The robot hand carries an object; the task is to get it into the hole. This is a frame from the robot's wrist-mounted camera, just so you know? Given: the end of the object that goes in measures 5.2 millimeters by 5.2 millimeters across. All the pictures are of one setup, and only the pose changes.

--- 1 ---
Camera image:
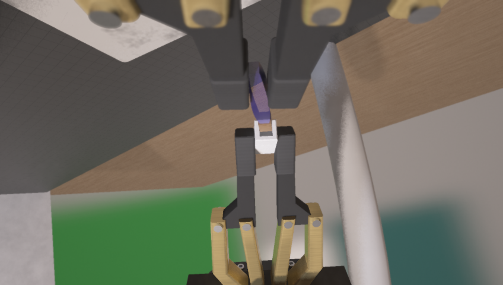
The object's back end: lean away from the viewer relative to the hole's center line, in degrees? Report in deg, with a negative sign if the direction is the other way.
-2
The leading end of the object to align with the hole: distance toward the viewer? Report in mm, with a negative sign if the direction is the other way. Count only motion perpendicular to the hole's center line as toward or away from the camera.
-0.1
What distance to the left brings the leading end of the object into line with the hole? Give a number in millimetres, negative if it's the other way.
-0.2
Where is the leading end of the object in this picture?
(265, 125)
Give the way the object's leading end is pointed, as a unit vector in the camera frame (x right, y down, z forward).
[0.09, 0.26, 0.96]

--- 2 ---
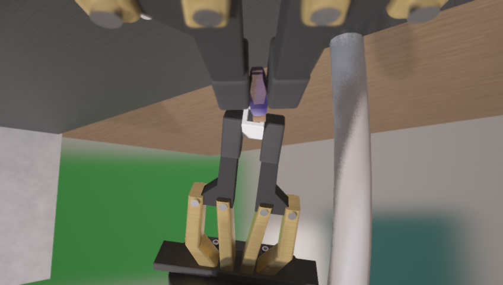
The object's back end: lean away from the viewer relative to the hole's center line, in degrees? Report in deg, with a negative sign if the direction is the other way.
-4
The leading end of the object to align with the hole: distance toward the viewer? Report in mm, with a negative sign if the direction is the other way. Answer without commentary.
-0.7
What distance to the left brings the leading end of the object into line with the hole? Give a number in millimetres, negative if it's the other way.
2.2
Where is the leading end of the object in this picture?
(259, 116)
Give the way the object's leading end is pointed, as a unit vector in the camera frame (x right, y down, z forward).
[0.02, 0.15, 0.99]

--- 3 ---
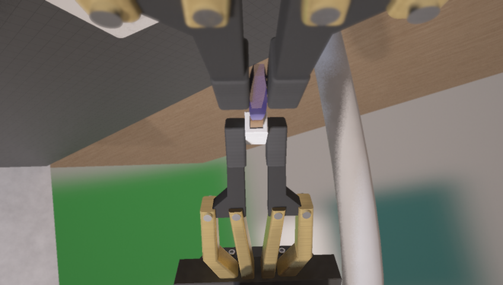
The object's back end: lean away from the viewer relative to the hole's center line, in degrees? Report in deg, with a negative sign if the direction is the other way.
0
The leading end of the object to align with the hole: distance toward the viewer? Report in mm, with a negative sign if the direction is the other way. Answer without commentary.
0.0
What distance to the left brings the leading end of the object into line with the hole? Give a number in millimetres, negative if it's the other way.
0.0
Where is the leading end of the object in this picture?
(256, 121)
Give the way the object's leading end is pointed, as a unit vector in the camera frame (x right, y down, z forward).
[-0.02, 0.21, 0.98]

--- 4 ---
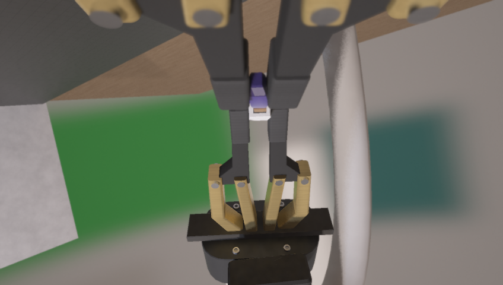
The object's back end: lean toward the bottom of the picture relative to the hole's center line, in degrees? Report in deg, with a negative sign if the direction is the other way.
-2
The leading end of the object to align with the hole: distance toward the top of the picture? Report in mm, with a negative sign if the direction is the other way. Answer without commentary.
0.3
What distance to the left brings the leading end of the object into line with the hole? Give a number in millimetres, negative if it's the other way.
0.1
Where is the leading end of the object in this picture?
(260, 105)
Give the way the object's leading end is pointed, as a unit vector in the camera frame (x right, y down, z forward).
[0.03, 0.02, 1.00]

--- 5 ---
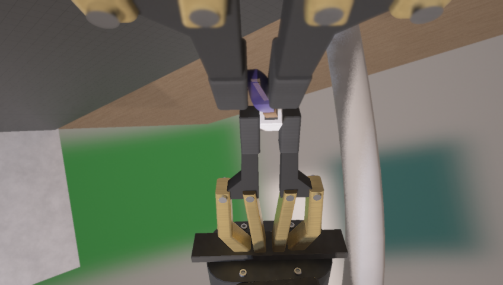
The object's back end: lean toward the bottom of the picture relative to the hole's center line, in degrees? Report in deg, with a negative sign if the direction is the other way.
-1
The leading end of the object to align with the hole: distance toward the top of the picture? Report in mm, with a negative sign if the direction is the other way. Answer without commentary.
-0.2
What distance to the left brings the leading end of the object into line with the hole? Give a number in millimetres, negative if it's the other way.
0.2
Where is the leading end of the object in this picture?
(271, 111)
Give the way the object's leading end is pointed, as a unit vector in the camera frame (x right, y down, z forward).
[0.15, 0.09, 0.98]

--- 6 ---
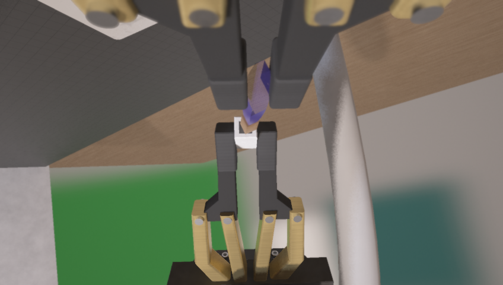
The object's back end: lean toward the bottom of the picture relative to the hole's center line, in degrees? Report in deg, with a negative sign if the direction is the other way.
-4
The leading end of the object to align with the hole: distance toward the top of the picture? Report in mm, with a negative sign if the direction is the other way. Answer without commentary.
0.6
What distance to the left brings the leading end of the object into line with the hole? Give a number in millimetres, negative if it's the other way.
1.2
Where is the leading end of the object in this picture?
(248, 126)
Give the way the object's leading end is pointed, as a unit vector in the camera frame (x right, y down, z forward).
[-0.10, 0.27, 0.96]

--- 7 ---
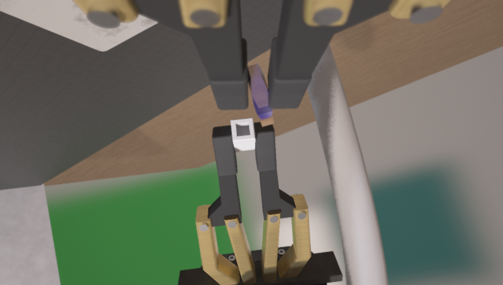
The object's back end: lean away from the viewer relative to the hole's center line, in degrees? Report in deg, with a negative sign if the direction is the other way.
-1
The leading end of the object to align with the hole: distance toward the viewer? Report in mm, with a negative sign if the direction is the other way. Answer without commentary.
4.1
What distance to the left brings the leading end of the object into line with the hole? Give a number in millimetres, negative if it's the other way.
10.1
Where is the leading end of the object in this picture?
(266, 119)
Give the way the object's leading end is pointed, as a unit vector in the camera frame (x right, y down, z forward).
[0.10, 0.19, 0.98]

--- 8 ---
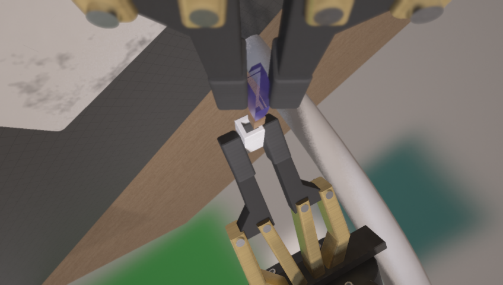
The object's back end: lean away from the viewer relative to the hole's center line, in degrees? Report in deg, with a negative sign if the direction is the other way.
-6
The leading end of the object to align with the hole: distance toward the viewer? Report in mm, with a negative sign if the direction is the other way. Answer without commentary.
1.4
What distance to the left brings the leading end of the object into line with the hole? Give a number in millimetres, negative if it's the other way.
2.8
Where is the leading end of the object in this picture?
(256, 121)
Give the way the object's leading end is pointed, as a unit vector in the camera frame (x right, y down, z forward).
[-0.02, 0.21, 0.98]
